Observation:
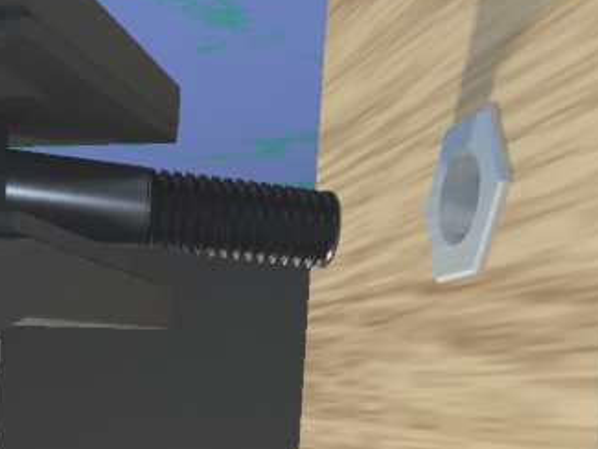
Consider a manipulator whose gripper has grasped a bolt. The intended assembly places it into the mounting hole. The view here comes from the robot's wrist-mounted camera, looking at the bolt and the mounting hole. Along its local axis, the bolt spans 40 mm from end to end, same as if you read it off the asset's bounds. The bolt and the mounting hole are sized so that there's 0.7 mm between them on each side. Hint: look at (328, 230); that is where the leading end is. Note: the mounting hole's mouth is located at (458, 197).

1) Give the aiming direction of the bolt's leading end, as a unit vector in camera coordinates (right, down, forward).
[0.96, 0.05, 0.26]
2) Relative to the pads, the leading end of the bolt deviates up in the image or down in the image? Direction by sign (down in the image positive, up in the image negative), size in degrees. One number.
1
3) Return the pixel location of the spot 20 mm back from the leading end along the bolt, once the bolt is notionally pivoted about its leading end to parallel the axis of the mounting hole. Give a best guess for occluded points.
(134, 210)
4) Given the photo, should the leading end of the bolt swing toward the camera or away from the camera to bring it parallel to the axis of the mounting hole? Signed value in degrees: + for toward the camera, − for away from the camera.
1
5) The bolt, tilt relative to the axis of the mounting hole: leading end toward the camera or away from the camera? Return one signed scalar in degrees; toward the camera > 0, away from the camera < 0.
-1
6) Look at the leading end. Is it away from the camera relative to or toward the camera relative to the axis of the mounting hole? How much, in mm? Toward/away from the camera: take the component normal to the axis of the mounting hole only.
5 mm away
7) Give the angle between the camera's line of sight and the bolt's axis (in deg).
71
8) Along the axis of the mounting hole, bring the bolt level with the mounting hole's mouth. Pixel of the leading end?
(432, 241)
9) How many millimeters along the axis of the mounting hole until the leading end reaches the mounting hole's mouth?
11 mm
